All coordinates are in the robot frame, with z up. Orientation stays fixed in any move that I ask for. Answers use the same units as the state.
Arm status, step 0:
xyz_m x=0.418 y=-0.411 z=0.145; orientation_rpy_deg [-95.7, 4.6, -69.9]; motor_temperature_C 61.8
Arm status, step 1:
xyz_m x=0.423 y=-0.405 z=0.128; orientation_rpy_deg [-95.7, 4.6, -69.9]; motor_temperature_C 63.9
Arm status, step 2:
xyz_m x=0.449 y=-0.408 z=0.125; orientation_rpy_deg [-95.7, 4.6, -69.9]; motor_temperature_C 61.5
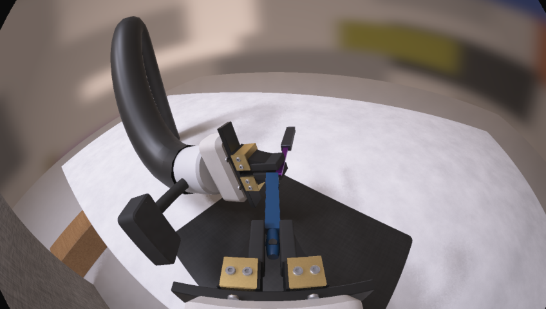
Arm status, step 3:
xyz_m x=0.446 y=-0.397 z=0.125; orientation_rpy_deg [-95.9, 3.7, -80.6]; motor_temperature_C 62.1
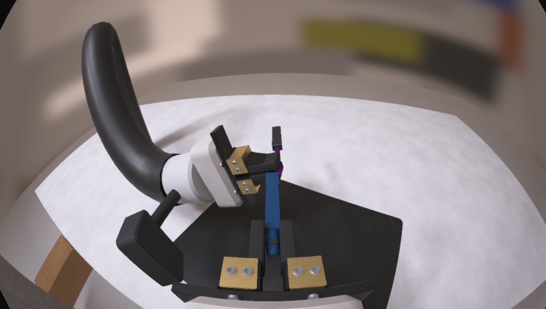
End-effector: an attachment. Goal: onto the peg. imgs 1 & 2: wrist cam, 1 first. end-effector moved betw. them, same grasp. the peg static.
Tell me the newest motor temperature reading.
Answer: 62.1 C
